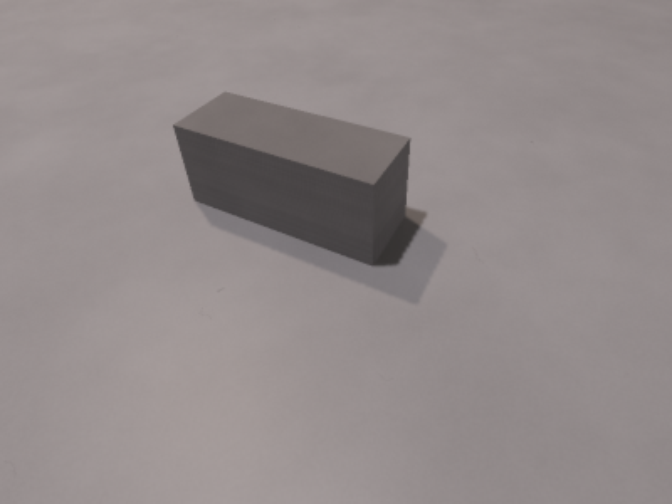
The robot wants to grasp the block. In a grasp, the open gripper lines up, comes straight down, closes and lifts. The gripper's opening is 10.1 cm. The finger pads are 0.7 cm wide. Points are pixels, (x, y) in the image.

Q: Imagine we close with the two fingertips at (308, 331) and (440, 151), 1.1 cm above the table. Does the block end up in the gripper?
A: Yes.
